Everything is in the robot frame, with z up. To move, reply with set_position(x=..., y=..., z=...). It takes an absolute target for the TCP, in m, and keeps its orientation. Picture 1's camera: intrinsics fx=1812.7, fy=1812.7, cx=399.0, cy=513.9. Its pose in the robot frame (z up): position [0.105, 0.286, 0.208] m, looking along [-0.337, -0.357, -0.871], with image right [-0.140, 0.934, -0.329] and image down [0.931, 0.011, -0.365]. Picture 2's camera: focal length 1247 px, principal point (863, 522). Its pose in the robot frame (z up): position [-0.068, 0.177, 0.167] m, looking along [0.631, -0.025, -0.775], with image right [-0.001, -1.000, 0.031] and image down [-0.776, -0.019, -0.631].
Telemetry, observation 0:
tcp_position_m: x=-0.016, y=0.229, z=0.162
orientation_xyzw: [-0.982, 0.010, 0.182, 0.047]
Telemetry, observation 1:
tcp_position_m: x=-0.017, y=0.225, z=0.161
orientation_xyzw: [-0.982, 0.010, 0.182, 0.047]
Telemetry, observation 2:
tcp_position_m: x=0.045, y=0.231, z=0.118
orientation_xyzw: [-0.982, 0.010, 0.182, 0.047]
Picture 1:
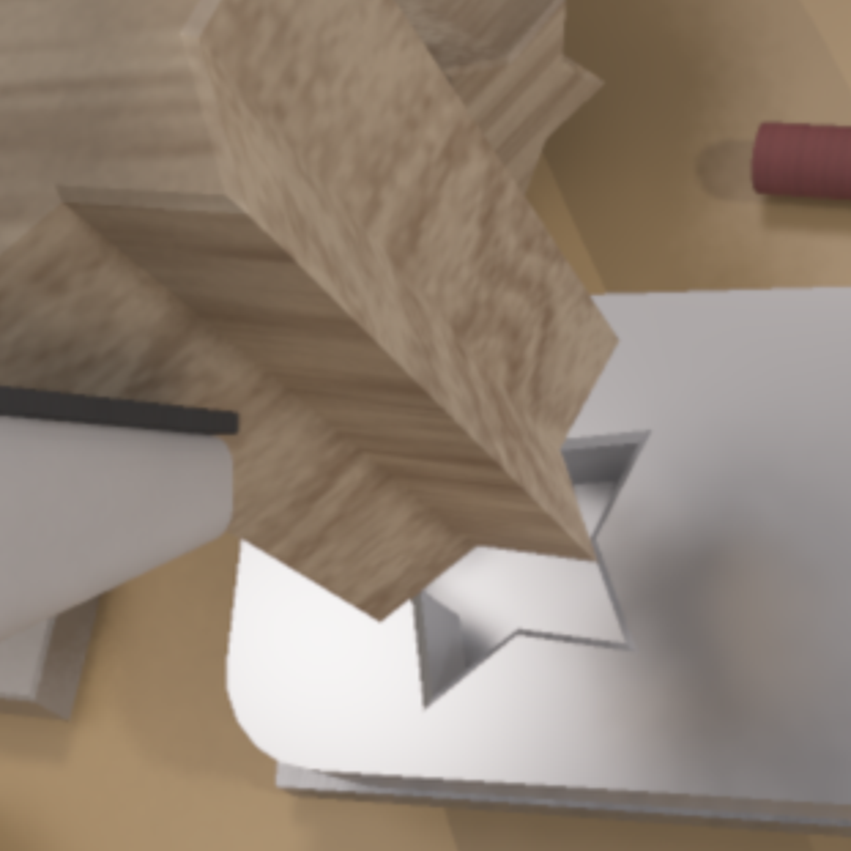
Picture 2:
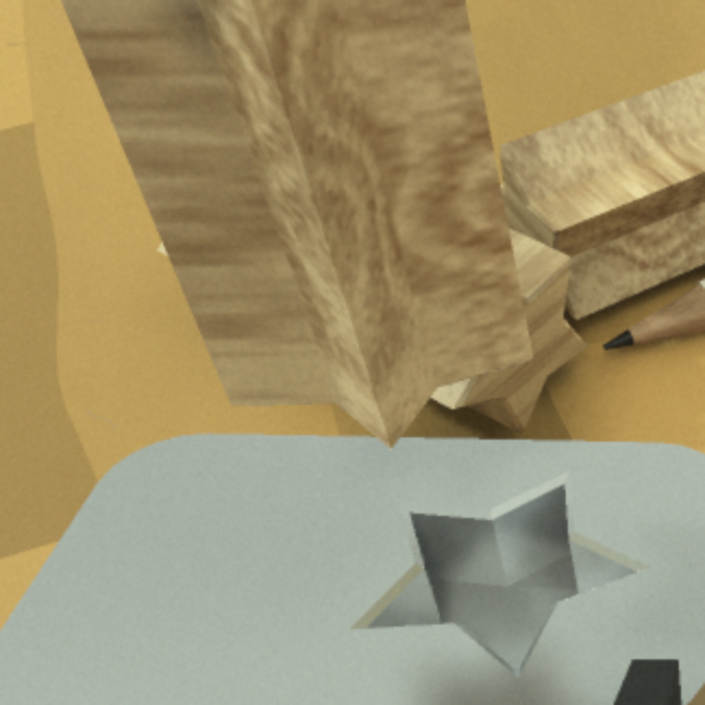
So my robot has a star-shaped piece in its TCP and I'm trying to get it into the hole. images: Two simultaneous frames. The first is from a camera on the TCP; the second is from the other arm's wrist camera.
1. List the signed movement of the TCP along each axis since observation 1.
x=0.062, y=0.006, z=-0.043
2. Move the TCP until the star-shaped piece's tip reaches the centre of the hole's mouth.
set_position(x=0.041, y=0.223, z=0.083)
